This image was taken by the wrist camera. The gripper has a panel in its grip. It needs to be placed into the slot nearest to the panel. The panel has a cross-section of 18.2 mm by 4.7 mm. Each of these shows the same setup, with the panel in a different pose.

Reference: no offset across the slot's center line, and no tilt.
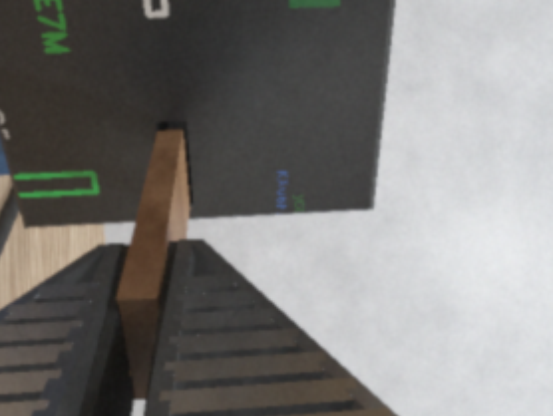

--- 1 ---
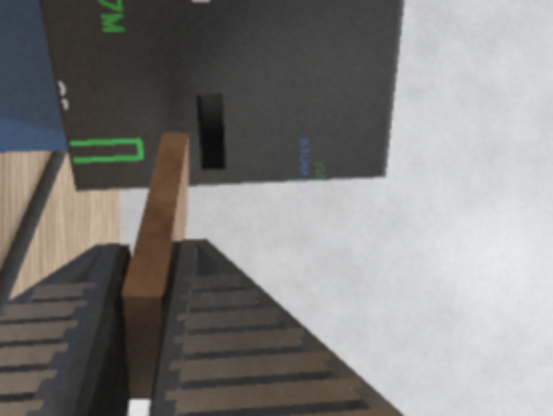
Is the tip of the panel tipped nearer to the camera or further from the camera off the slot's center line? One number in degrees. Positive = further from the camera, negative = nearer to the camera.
0
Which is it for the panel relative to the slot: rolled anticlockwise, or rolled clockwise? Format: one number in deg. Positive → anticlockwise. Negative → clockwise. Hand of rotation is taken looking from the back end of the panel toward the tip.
-4

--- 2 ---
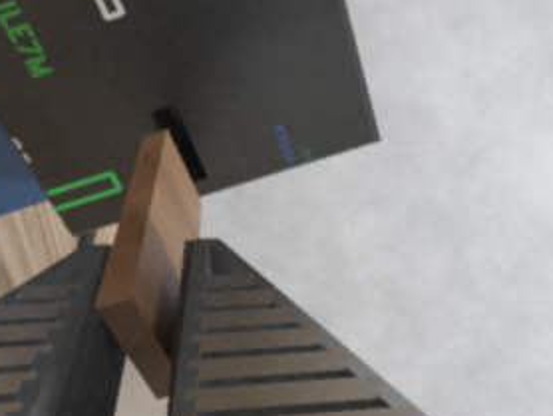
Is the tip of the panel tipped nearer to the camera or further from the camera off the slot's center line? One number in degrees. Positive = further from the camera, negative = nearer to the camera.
0
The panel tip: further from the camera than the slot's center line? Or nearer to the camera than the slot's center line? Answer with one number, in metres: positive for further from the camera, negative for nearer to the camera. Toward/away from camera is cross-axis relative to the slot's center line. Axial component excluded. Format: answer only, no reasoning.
-0.0005
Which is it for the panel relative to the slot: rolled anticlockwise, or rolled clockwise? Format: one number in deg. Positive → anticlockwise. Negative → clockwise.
0

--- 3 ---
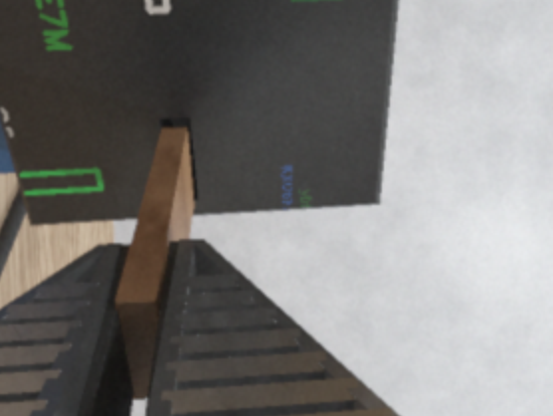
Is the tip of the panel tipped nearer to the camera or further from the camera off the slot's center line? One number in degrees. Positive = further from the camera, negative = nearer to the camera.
-1
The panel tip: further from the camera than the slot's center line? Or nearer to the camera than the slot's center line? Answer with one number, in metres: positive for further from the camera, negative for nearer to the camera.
0.0001
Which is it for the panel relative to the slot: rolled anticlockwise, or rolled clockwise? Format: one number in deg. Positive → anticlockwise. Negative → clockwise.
-1

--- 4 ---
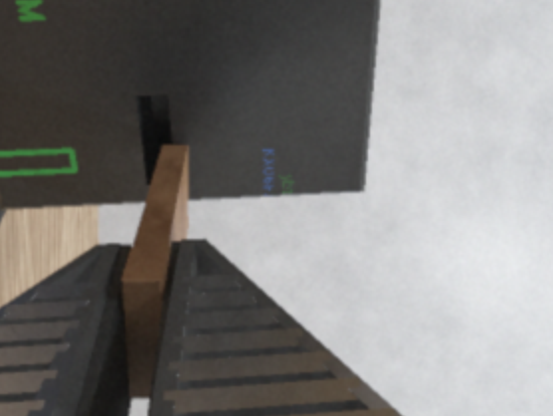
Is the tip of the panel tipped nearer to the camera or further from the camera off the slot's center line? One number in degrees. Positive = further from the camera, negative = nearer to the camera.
6
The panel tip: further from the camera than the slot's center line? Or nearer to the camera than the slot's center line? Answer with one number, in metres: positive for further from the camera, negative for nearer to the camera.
0.0087
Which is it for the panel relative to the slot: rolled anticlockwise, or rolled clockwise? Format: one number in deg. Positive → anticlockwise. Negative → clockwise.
-3

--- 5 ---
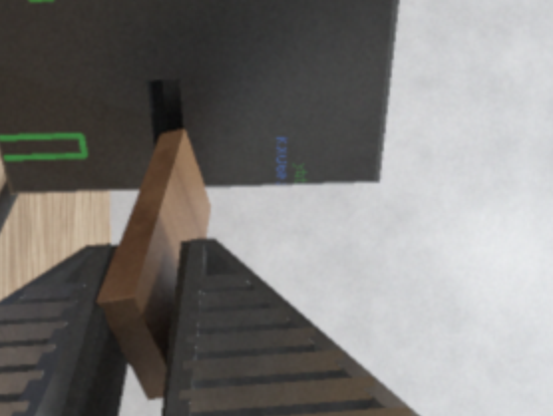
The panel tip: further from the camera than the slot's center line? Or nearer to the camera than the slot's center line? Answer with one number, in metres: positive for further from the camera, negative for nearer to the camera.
0.0084
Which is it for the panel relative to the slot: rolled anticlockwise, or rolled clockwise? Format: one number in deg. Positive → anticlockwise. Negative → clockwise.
13

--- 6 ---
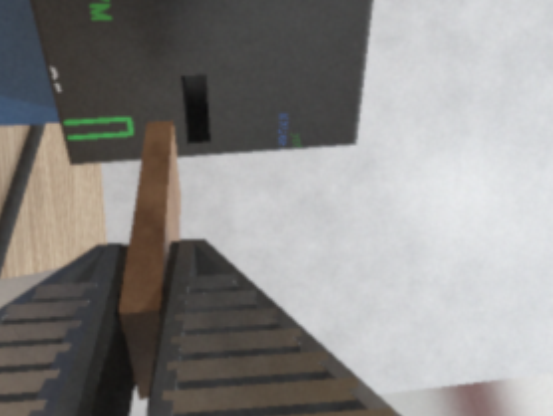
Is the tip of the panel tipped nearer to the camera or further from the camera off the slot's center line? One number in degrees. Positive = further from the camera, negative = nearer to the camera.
0
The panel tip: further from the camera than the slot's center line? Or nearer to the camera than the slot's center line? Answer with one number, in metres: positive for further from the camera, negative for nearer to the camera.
-0.0047
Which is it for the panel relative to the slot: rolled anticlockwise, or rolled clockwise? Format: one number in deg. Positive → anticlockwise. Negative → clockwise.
0

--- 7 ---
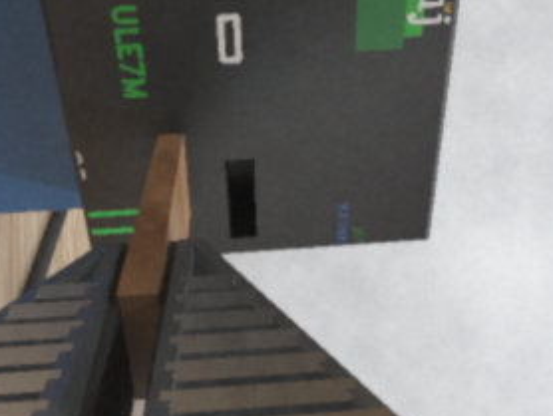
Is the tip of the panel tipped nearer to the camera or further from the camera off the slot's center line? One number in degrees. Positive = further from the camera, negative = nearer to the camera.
0
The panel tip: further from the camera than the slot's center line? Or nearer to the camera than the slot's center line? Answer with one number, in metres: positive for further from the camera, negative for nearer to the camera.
-0.0067
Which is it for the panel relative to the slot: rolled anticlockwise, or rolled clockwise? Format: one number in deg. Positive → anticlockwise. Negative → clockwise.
-1
